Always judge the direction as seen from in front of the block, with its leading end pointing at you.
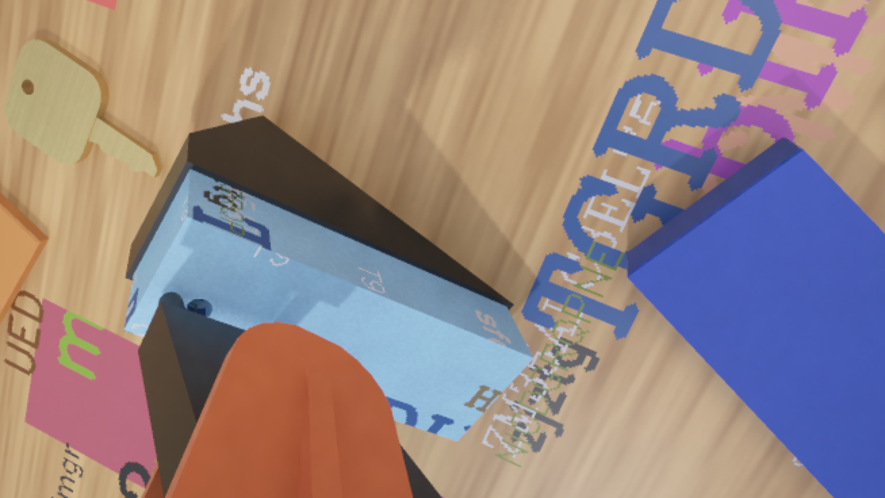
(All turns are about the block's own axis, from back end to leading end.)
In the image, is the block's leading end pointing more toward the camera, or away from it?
away
